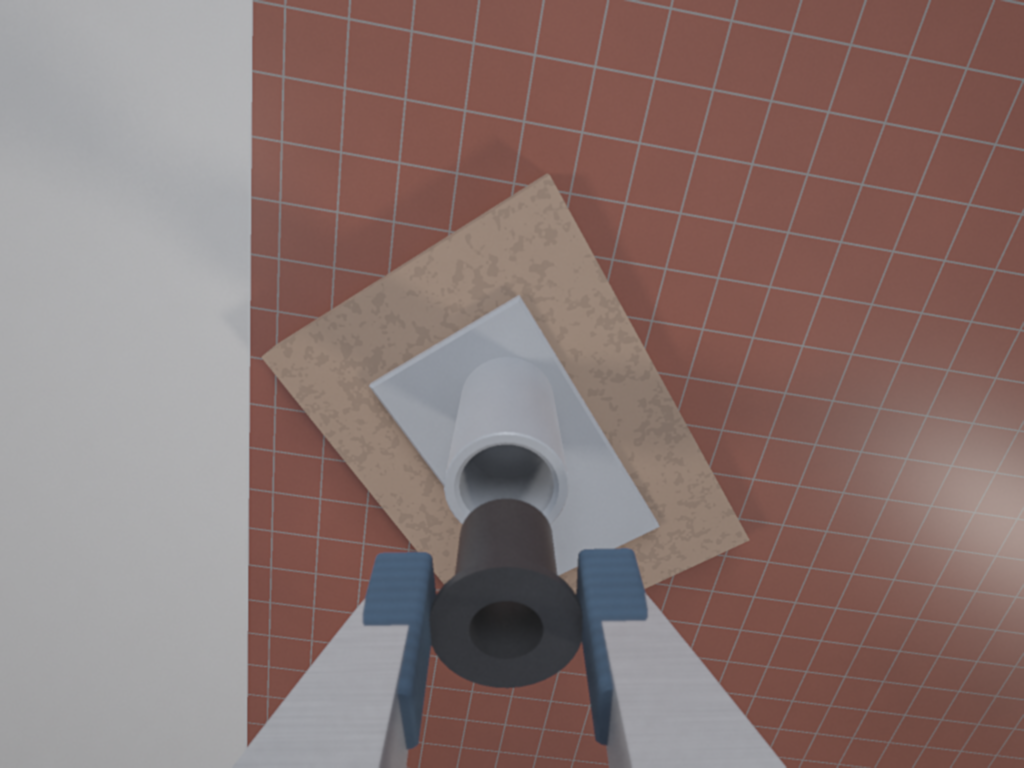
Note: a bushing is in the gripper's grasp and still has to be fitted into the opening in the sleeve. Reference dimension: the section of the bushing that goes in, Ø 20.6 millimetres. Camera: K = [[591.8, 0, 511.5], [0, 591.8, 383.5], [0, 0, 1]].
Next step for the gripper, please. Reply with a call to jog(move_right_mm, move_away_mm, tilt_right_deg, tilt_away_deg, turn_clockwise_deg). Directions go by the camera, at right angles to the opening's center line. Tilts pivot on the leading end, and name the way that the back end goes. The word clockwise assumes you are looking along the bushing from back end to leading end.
jog(0.0, -1.0, 0, 0, 0)
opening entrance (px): (506, 489)
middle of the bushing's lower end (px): (506, 538)
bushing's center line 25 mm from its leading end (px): (506, 622)
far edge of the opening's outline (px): (506, 529)
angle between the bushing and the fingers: 6°
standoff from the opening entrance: 19 mm
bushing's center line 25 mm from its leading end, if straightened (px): (505, 622)
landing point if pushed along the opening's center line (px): (506, 492)
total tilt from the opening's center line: 0°
